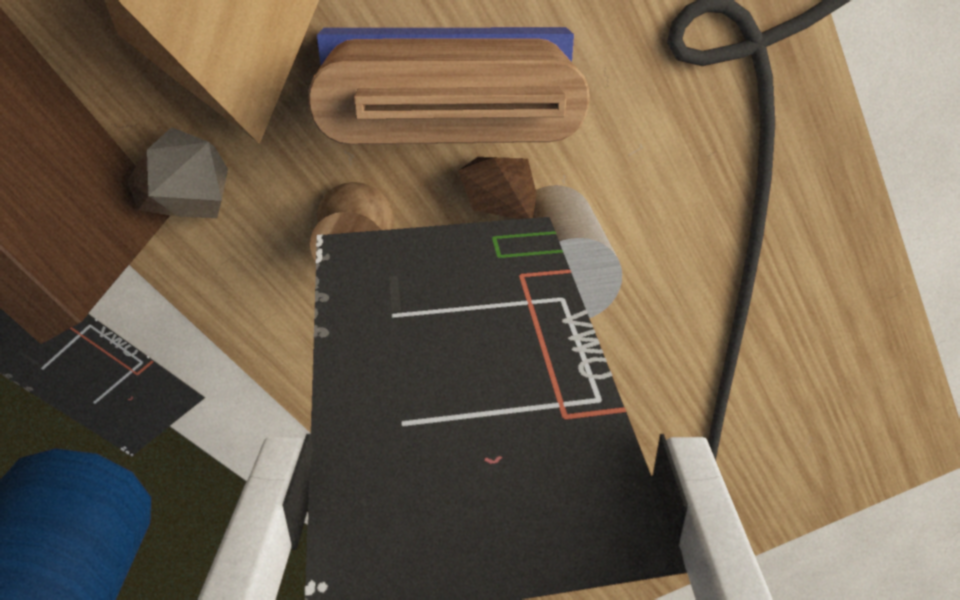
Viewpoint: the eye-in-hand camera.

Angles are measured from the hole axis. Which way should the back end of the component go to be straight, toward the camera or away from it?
Toward the camera, by 12.9°.
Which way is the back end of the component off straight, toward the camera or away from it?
Away from the camera, by 12.9°.
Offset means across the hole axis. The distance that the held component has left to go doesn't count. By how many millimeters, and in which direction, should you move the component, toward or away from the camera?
14.8 mm toward the camera
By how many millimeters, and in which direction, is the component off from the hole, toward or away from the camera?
14.8 mm away from the camera
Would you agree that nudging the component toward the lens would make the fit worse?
No
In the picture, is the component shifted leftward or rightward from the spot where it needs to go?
It's shifted leftward.
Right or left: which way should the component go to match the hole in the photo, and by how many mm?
Right, 8.8 mm
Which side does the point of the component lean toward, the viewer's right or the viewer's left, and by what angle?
The viewer's left, 4.9°
